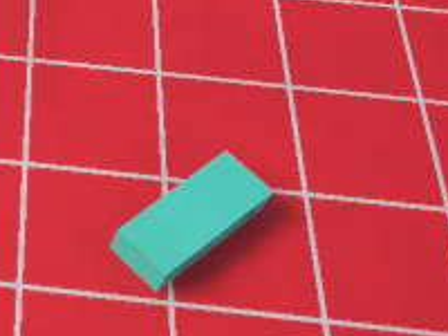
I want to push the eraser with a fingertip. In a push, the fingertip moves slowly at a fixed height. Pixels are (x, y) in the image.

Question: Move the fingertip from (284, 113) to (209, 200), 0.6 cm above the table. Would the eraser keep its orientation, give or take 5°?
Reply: Yes
